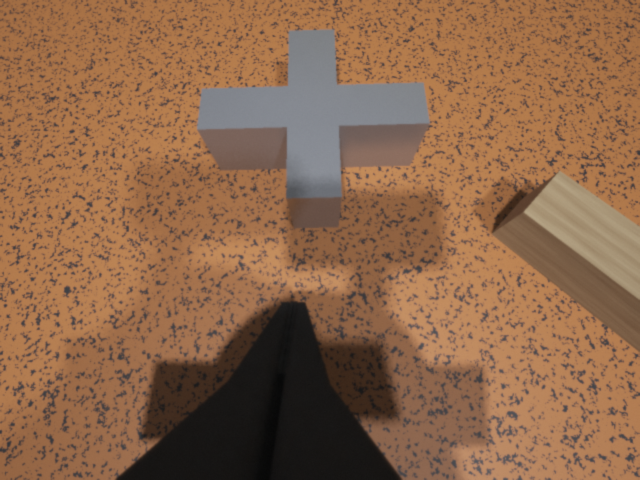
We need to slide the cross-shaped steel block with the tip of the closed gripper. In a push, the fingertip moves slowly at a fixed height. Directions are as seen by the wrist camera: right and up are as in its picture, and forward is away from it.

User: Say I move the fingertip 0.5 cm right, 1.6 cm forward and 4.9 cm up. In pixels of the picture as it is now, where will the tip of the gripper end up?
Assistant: (311, 181)

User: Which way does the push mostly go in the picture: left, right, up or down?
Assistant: up

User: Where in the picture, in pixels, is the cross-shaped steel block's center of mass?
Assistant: (313, 130)

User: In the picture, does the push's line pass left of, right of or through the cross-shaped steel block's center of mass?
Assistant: Through it

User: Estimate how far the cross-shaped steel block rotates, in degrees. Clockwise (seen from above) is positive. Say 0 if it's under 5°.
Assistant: 0
